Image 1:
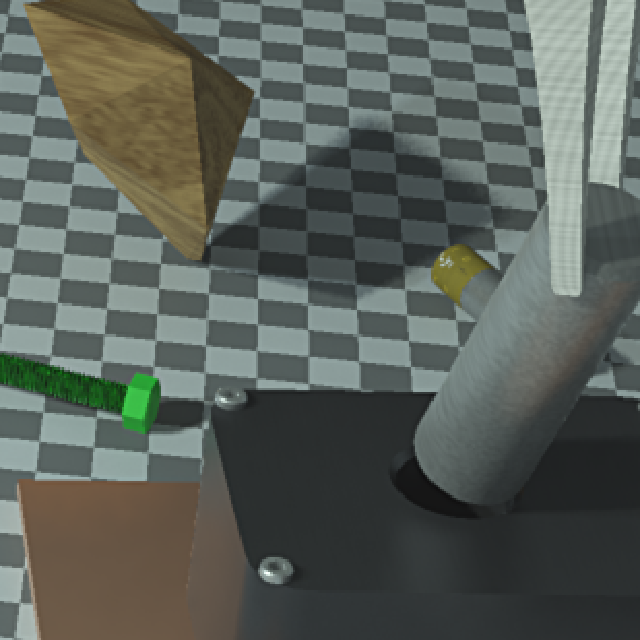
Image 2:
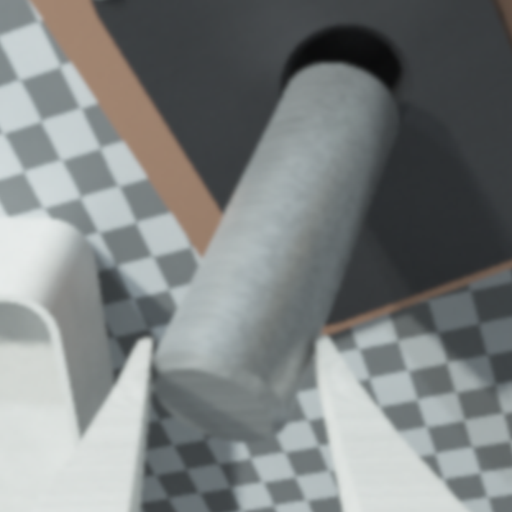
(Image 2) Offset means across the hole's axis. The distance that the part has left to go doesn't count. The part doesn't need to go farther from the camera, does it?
No, it doesn't.
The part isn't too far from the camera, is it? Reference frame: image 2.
Yes, it is.
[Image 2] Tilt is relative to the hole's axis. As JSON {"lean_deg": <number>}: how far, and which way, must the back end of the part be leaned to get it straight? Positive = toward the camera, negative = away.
{"lean_deg": 17}
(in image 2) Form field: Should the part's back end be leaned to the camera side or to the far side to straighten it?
The back end should be leaned 17° to the camera side.
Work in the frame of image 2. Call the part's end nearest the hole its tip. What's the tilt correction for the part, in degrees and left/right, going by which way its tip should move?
13° left
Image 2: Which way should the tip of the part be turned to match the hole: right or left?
Left
